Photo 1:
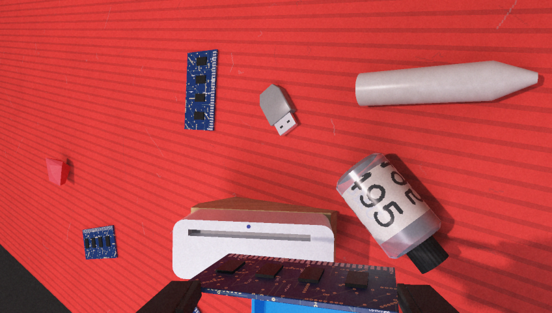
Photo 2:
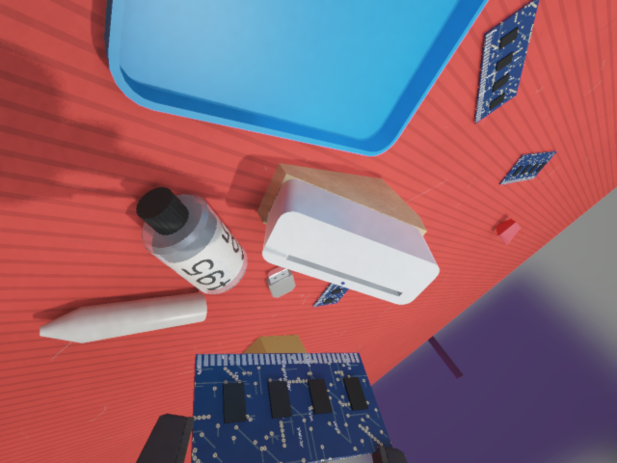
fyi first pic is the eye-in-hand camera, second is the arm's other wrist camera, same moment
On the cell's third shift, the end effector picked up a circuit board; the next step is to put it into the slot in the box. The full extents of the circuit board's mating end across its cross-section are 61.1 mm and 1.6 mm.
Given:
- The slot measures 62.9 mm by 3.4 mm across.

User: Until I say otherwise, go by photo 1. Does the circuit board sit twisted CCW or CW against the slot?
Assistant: It sits twisted 2° CCW.

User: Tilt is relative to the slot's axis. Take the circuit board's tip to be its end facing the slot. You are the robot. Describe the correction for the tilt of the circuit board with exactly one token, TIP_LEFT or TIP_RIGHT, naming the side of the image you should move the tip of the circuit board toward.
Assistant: TIP_LEFT

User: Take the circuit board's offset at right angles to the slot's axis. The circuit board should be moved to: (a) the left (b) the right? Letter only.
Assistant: a

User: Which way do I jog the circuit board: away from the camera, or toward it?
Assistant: away

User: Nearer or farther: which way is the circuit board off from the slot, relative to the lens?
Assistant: Nearer

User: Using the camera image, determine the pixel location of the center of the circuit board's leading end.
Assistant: (305,261)

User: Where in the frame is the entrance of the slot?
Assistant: (248,235)

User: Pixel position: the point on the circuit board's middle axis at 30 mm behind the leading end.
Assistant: (281,296)

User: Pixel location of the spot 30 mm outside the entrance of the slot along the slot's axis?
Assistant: (236,254)

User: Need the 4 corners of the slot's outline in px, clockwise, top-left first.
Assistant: (188,229), (310,234), (310,241), (188,235)

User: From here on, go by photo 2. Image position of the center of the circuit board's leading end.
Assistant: (286,353)

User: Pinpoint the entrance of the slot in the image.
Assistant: (347,277)

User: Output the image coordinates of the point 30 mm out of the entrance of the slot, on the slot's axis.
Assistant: (356,329)

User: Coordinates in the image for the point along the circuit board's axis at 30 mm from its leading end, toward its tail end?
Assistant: (303,454)

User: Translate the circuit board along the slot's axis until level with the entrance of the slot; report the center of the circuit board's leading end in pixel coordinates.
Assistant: (289,264)

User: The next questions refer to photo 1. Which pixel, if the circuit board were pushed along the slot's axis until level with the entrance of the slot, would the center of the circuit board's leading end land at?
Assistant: (305,229)
